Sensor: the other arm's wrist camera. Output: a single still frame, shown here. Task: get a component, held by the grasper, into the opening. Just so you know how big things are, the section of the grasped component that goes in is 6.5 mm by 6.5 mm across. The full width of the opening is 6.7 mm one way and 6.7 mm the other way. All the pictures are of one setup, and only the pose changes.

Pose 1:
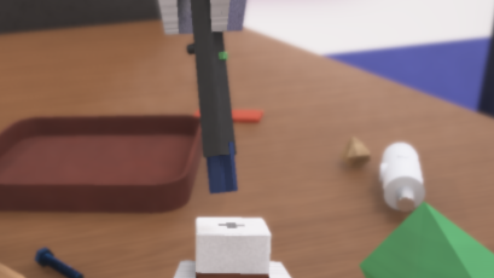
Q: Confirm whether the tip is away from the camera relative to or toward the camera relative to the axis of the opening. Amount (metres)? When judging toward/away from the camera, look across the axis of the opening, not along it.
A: Toward, 0.0051 m

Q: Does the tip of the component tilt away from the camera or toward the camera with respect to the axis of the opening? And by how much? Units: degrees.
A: Toward, 9 degrees

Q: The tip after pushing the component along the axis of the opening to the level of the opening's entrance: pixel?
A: (222, 229)

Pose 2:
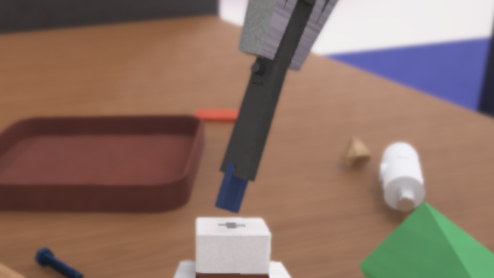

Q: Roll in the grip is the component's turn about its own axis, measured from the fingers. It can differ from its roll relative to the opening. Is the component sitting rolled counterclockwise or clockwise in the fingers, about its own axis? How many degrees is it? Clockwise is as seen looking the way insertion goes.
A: Counterclockwise, 8 degrees

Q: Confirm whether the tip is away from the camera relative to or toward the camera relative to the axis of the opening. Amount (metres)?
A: Away, 0.0028 m

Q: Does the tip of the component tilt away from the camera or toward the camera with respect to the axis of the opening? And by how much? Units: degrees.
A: Toward, 6 degrees

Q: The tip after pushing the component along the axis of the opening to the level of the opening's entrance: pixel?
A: (226, 222)

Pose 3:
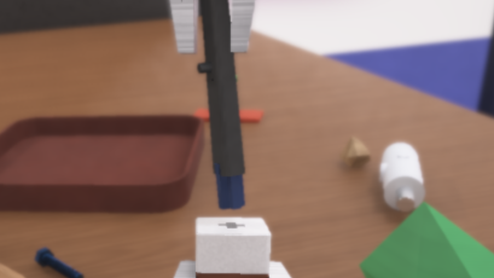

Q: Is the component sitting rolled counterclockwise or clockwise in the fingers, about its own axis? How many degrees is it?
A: Counterclockwise, 29 degrees

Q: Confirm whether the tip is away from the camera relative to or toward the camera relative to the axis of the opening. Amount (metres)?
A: Away, 0.0038 m

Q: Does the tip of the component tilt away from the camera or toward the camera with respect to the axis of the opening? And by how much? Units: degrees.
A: Away, 1 degree

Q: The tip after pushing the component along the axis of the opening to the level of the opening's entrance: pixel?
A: (231, 221)

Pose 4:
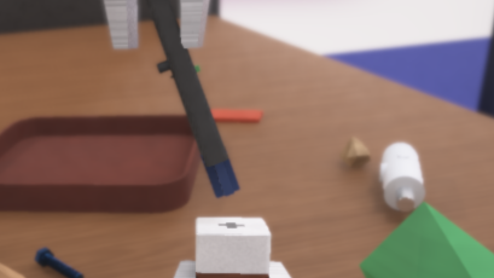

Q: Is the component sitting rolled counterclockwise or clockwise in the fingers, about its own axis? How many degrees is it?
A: Counterclockwise, 16 degrees

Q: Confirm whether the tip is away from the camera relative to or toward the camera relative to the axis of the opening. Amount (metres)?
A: Away, 0.0042 m

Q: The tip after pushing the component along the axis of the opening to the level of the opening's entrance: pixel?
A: (227, 221)

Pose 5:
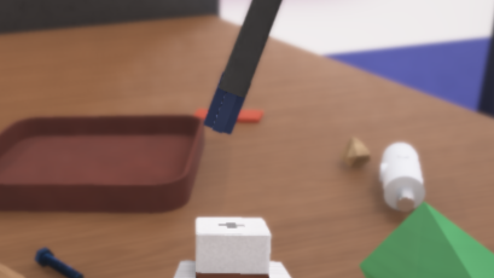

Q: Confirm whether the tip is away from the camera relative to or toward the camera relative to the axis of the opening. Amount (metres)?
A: Toward, 0.0149 m

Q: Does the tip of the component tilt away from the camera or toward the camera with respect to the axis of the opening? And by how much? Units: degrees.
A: Away, 7 degrees

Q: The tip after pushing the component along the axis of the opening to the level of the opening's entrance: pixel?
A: (214, 239)

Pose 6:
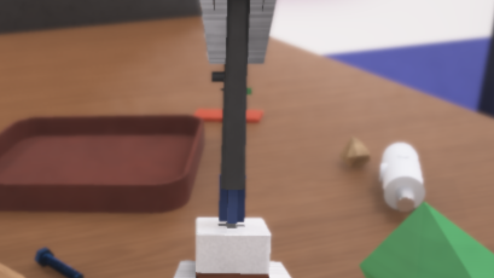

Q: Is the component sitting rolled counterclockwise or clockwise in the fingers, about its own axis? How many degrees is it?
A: 0 degrees

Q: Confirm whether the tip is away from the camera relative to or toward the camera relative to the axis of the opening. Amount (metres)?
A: 0.0000 m

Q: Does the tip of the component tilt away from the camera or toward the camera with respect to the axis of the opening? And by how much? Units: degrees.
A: 0 degrees

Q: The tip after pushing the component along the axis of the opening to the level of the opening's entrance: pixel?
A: (231, 225)
